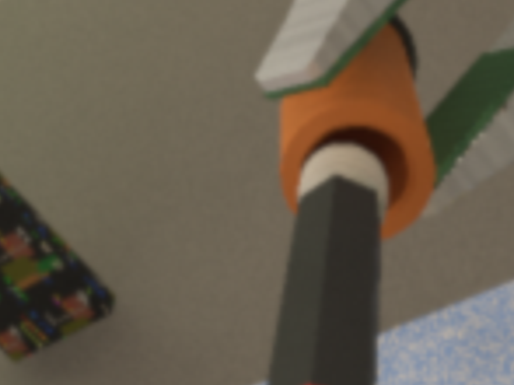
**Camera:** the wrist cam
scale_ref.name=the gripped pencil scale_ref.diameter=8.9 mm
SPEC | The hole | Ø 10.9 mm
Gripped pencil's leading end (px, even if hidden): (344, 179)
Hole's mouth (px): (357, 175)
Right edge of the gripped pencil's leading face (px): (376, 177)
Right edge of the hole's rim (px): (409, 171)
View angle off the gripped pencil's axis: 24°
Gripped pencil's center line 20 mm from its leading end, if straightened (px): (351, 268)
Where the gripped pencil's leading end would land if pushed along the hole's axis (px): (343, 178)
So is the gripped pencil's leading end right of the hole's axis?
No
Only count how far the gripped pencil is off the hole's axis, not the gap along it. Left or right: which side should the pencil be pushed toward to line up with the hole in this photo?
right
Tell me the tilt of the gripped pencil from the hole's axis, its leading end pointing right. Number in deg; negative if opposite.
4
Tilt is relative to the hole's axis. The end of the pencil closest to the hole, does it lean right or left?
It leans right.
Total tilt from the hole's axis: 4°
